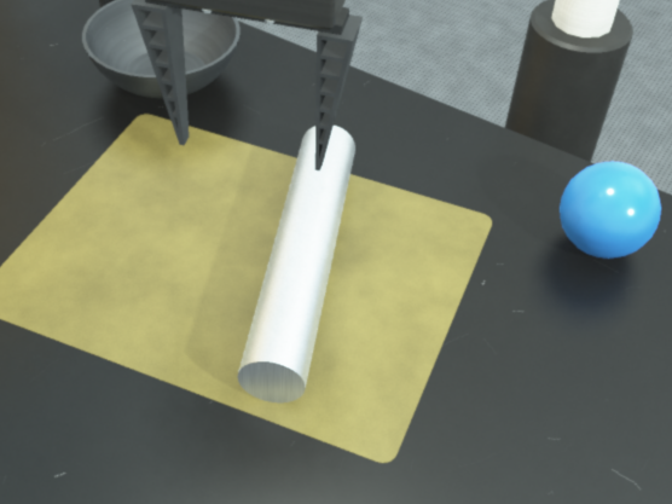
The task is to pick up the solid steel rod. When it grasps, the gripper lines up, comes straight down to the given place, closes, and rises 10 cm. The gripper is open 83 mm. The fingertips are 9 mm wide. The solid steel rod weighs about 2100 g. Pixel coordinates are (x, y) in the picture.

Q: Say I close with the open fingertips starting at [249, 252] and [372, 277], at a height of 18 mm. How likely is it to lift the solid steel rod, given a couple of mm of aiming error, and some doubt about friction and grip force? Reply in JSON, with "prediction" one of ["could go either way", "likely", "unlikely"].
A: {"prediction": "could go either way"}
